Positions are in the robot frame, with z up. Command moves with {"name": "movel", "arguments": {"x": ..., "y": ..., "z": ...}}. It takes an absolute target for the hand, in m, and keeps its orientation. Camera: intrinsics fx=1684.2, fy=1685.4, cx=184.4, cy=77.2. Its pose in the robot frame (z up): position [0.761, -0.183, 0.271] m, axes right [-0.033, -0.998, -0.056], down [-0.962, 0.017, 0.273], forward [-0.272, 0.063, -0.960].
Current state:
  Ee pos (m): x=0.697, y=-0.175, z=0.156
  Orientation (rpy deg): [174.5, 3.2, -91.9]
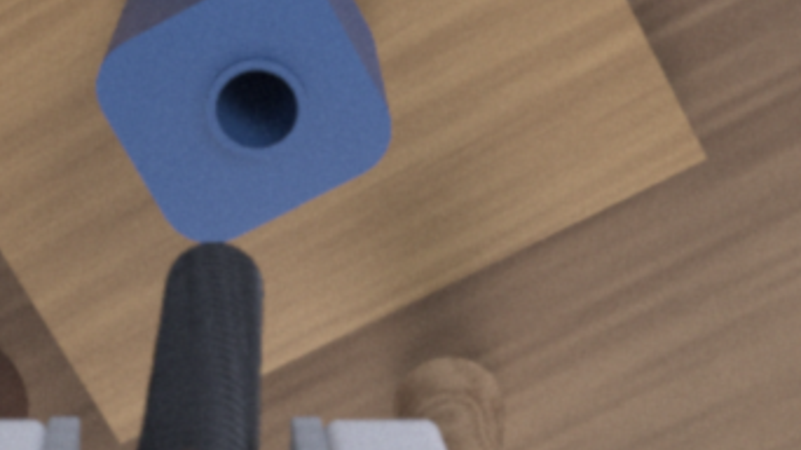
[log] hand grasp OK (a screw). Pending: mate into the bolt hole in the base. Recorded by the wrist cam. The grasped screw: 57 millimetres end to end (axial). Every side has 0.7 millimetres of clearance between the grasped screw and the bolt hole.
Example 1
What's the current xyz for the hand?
x=0.697, y=-0.175, z=0.156

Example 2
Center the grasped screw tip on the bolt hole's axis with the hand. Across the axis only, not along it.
{"name": "movel", "arguments": {"x": 0.695, "y": -0.178, "z": 0.156}}

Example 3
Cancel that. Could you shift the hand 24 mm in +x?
{"name": "movel", "arguments": {"x": 0.721, "y": -0.175, "z": 0.156}}
